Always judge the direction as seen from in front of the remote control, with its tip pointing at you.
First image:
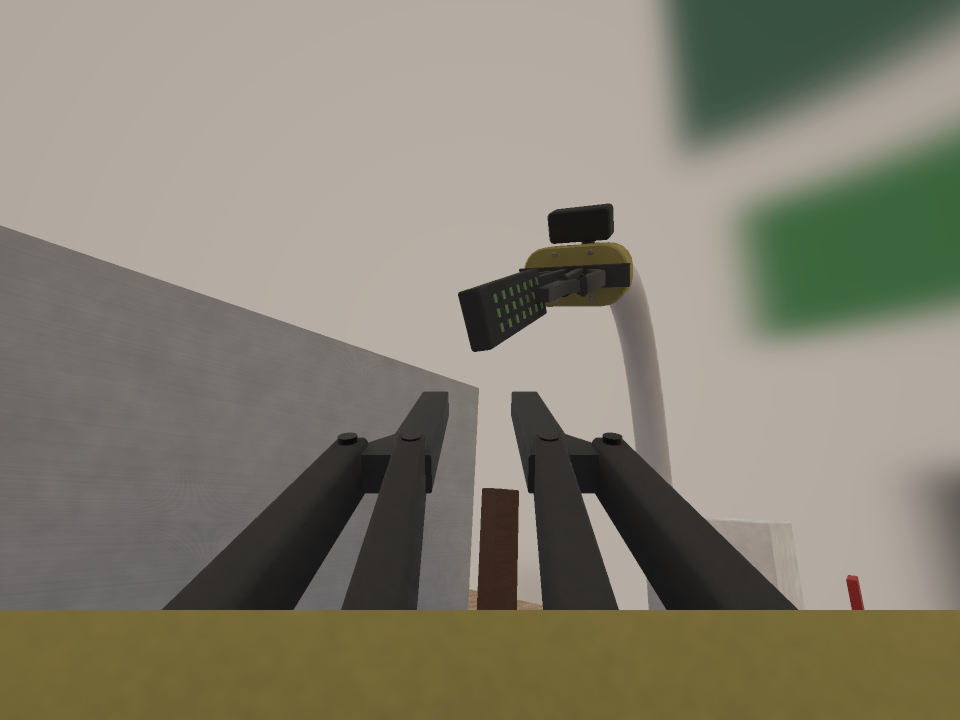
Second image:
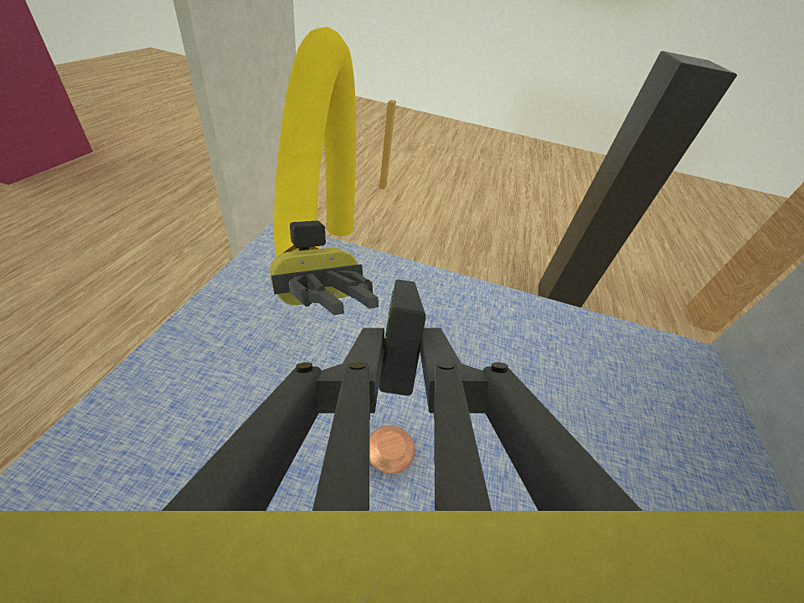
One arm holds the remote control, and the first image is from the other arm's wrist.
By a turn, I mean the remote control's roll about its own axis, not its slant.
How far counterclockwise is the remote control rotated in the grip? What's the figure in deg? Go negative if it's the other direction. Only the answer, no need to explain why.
9.3
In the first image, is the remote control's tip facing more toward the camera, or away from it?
Toward
